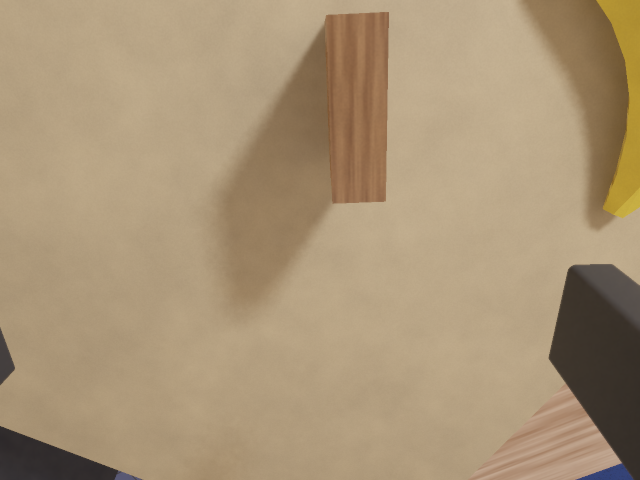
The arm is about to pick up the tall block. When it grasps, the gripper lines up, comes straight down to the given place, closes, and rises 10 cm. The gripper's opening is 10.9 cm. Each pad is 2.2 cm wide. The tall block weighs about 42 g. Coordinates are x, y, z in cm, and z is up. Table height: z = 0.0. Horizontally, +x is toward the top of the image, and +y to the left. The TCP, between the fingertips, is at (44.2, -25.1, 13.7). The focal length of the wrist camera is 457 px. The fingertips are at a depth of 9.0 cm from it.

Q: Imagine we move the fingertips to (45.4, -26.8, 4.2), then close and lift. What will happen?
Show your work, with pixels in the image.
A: Open fingertips: (200, 151) and (491, 144)
Their height above the table: 4.2 cm
Way in: clear.
The fingers overlap it by 2.9 cm from their tips.
Width at the pads: 1.7 cm
Once gripped, the pads press on it head-on.
Weight: about 42 g
Center of mass: (351, 100), 1.6 cm horizontally from the middle of where it's gripped
The pads can hold that.
Answer: It's held firmly, and lifts cleanly.

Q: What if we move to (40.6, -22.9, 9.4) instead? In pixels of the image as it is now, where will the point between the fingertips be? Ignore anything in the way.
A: (225, 336)

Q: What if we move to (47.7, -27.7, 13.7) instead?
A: (429, 140)

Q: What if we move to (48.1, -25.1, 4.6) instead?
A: (296, 73)

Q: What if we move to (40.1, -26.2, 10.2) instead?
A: (329, 367)
